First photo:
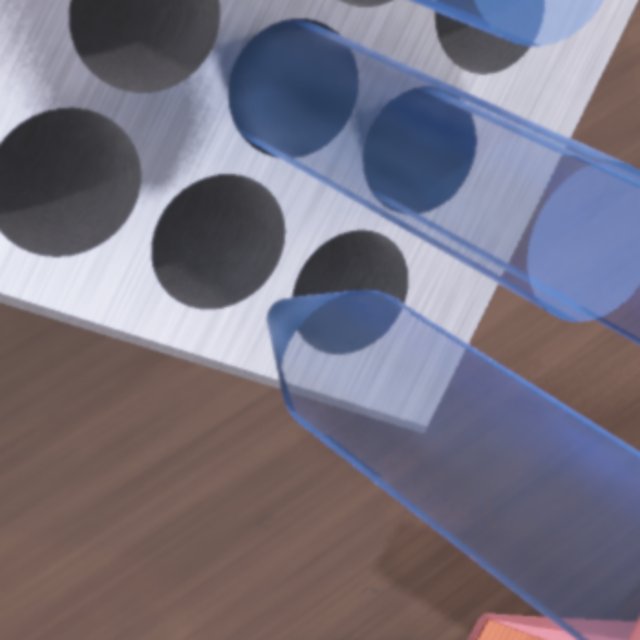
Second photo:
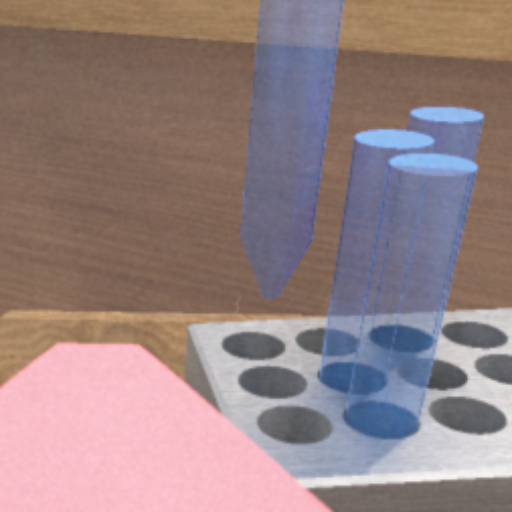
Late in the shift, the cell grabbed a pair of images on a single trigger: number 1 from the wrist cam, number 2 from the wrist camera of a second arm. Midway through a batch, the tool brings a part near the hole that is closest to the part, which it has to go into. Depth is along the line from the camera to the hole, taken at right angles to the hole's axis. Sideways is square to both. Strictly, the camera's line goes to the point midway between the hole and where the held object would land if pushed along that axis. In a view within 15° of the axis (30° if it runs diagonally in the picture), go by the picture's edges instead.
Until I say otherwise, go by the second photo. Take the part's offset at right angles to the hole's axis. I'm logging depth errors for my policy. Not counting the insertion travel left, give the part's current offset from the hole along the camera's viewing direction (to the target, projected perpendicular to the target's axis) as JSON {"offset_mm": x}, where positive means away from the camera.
{"offset_mm": 2.0}
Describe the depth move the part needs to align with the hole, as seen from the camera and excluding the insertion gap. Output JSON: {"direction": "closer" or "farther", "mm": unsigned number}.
{"direction": "closer", "mm": 2.0}
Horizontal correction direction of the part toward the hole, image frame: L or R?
R
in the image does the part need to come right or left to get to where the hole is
right
